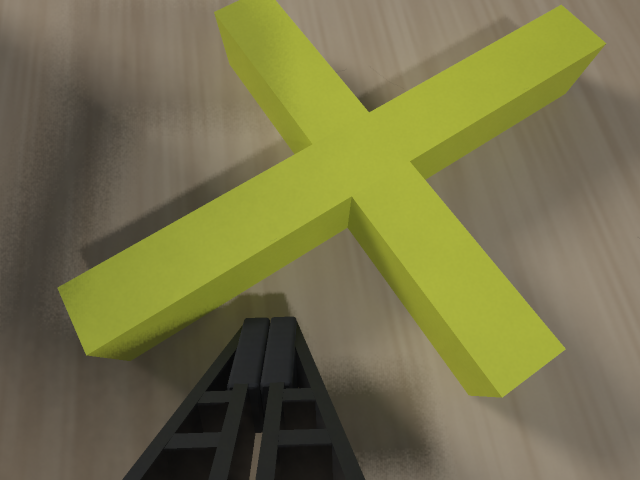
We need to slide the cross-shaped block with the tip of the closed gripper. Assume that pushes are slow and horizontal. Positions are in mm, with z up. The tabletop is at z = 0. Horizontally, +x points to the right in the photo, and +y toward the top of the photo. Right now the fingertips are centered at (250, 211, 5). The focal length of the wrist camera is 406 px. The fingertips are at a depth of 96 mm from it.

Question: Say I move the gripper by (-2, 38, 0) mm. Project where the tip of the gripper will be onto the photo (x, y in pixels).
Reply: (271, 194)

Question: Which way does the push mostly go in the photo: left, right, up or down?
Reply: up

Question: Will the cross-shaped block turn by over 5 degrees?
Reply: Yes
